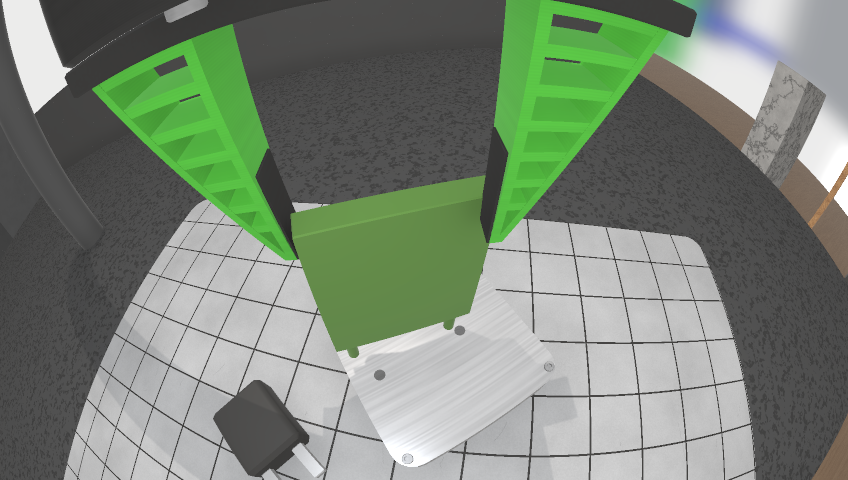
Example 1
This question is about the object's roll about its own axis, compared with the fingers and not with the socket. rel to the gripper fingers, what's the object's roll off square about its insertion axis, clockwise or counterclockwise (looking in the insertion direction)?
counterclockwise

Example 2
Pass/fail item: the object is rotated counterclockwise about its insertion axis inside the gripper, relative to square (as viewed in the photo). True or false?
True

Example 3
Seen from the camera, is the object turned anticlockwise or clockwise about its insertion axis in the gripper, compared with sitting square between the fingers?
Anticlockwise

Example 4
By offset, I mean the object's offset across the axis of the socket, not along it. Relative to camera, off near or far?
Far

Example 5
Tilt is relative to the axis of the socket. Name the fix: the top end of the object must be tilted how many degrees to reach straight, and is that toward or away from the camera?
2 degrees toward the camera

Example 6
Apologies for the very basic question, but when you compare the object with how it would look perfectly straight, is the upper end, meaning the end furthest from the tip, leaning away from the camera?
Yes

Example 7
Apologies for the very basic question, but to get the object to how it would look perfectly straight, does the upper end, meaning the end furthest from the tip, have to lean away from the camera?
No

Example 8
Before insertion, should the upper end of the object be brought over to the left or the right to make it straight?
left

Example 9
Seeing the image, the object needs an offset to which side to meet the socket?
The right

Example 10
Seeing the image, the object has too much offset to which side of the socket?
The left

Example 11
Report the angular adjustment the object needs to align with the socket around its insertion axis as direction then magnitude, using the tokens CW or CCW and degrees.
CCW 10

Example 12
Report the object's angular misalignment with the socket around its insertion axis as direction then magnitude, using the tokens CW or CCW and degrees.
CW 10

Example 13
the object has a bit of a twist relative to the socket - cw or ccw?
cw
